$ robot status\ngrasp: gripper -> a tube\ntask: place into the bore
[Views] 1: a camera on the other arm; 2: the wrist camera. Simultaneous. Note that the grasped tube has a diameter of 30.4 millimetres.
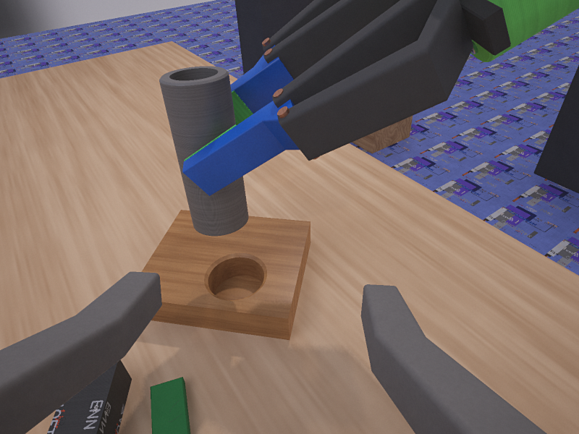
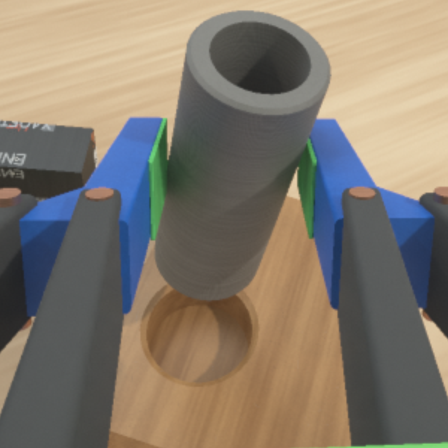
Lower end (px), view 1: [221, 219]
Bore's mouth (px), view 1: [235, 275]
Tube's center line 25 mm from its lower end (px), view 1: [213, 179]
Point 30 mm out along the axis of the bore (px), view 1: [228, 240]
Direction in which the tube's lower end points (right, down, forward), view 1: [0.05, 0.83, 0.55]
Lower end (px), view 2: [208, 251]
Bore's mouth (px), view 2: [200, 327]
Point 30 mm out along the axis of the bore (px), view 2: [202, 283]
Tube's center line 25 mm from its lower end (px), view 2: [221, 201]
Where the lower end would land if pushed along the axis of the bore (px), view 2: [203, 320]
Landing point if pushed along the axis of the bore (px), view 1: [232, 274]
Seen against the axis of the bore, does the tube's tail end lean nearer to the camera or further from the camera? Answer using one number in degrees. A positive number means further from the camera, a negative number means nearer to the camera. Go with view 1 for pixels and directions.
6
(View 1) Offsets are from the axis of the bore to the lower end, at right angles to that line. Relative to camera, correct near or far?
Near
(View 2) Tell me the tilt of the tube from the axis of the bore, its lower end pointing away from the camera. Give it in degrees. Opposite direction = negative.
0
